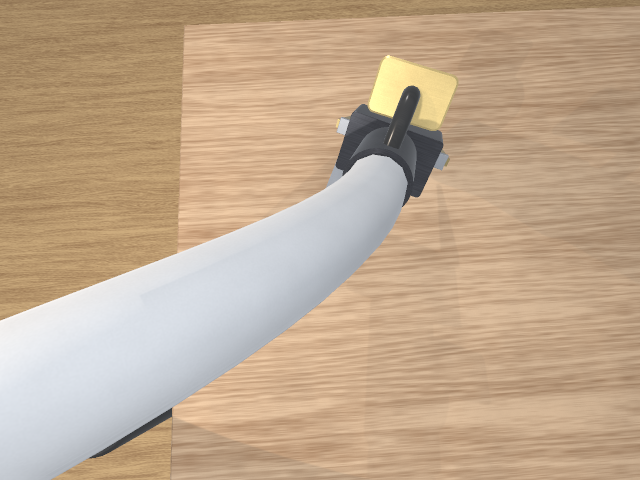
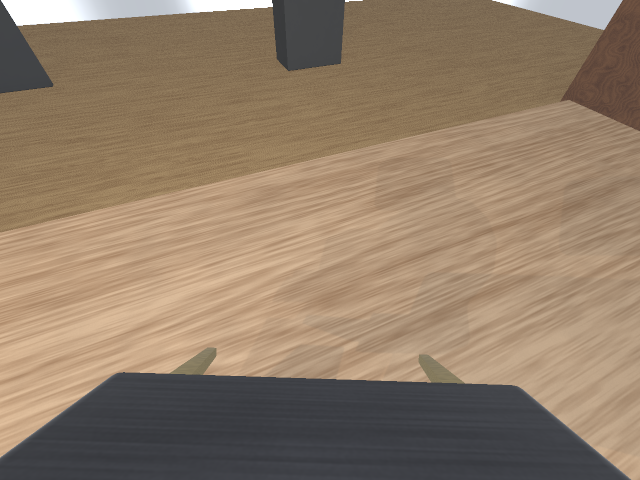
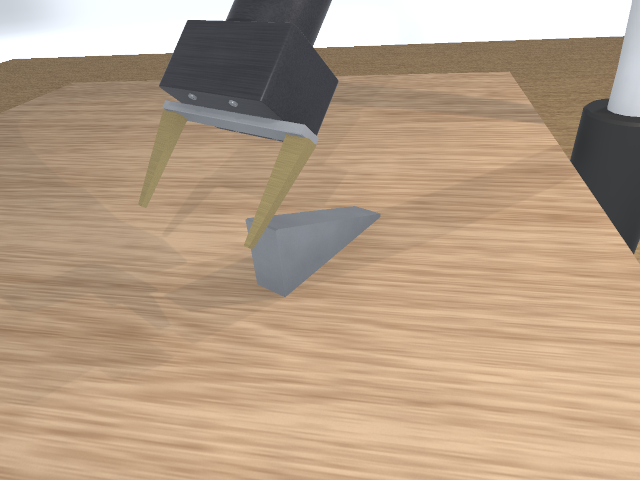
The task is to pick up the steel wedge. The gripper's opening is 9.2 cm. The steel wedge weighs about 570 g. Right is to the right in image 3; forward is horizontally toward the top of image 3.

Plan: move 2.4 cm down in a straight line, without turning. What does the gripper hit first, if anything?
The steel wedge
